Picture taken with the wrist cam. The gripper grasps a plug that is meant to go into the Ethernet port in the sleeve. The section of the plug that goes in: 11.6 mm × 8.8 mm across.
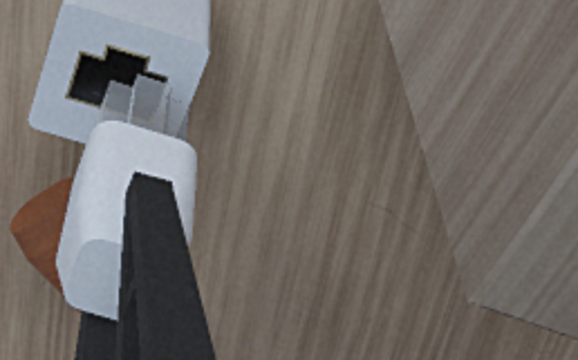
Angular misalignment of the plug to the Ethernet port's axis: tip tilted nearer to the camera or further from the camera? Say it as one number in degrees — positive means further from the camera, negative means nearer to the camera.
-3

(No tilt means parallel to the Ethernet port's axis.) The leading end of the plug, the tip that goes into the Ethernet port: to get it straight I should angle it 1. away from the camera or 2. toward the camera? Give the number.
1

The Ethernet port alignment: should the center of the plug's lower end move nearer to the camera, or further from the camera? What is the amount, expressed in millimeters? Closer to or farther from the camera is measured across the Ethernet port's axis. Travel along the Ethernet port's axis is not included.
nearer, 1.6 mm
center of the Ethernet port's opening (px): (116, 87)
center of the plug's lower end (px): (143, 110)
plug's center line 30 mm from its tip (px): (123, 244)
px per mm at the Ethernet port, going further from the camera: 6.1
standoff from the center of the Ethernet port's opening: 2.4 mm
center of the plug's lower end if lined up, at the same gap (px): (114, 95)
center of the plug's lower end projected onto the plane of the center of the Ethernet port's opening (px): (144, 101)
